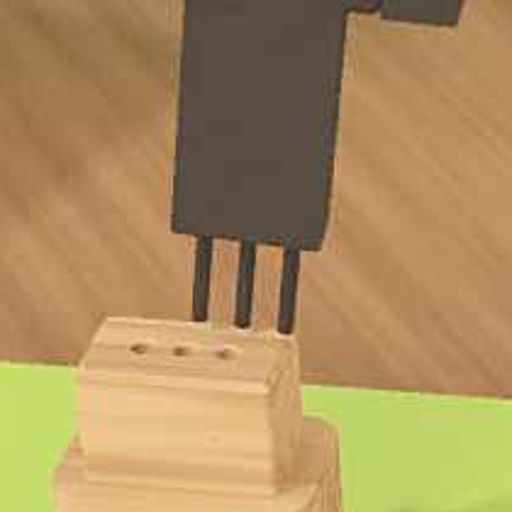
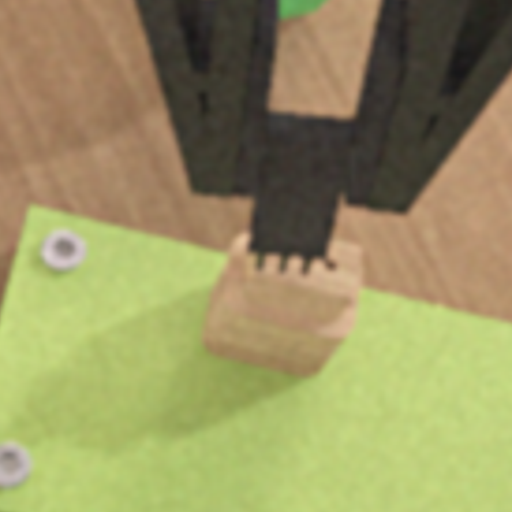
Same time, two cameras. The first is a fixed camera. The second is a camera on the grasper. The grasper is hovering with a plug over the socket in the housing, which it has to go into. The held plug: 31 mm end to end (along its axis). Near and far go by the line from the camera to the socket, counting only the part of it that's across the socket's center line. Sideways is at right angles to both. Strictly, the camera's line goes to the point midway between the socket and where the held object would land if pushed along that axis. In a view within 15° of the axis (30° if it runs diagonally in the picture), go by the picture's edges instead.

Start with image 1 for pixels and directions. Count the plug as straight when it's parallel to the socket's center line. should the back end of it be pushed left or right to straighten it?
left
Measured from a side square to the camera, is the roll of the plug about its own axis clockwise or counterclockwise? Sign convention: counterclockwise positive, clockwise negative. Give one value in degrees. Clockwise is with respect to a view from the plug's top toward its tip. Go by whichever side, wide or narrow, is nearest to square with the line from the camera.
-7
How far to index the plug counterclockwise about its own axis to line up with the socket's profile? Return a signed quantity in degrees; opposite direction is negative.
-6
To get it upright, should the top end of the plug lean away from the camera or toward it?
away
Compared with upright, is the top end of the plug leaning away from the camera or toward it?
toward
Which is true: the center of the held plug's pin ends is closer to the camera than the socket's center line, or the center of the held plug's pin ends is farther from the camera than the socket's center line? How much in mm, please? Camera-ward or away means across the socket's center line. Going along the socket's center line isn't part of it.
Farther, 1.3 mm
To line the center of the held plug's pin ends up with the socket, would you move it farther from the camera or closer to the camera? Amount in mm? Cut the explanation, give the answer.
Closer, 1.3 mm
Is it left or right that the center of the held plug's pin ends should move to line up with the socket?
Left
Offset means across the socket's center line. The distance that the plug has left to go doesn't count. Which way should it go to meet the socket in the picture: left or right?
Left
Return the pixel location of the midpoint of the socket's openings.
[185, 349]
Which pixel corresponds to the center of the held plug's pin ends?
[242, 324]
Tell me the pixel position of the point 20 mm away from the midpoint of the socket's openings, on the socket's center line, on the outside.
[156, 37]
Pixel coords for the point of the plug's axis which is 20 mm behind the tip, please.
[265, 19]
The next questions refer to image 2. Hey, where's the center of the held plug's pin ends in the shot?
[282, 269]
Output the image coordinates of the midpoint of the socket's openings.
[309, 260]
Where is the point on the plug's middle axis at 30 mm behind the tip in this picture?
[308, 135]
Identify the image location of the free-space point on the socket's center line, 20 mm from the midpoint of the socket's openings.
[354, 184]
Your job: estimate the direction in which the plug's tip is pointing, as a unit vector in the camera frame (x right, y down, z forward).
[0.01, 0.51, 0.86]
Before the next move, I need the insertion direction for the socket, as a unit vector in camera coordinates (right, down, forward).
[-0.13, 0.47, 0.87]
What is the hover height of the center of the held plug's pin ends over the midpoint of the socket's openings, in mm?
0.6 mm
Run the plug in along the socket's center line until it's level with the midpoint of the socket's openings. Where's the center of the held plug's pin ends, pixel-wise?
[281, 271]
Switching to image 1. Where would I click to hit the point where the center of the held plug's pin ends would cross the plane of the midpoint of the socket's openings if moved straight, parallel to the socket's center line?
[242, 332]
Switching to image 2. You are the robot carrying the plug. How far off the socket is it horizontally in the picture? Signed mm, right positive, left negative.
-2.0 mm
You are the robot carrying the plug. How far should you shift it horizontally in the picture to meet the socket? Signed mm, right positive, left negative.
+2.0 mm
